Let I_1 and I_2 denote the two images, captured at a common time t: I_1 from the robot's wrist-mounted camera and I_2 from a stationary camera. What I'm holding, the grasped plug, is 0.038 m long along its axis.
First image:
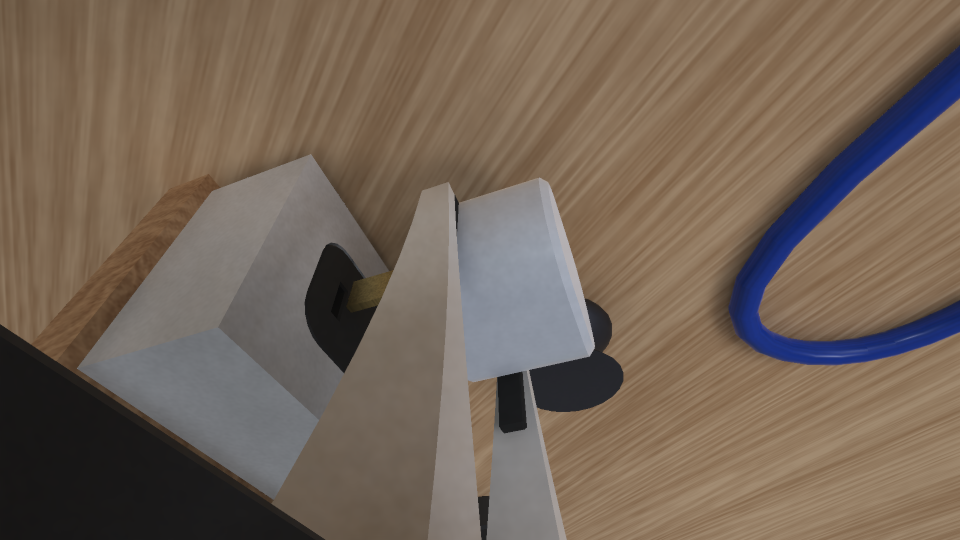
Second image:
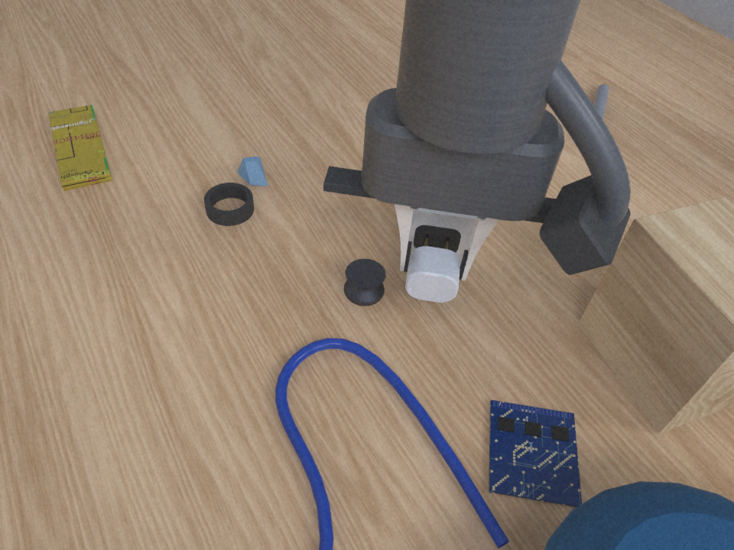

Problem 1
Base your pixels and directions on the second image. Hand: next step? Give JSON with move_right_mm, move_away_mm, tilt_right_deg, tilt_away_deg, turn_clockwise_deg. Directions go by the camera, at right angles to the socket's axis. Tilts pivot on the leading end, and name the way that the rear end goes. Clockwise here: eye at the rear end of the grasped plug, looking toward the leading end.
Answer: {"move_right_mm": 0.0, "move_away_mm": -0.2, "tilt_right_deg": 0, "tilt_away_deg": 0, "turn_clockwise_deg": 0}
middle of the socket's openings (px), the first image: [358, 324]
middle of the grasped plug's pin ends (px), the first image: [368, 320]
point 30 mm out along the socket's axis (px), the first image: [513, 281]
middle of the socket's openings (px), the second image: [436, 240]
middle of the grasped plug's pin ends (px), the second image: [436, 242]
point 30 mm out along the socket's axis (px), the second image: [433, 275]
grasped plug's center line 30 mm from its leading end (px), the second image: [432, 278]
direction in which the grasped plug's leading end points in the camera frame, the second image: [0.15, -0.73, 0.66]
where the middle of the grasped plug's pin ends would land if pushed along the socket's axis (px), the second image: [436, 240]
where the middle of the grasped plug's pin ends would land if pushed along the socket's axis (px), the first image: [358, 323]
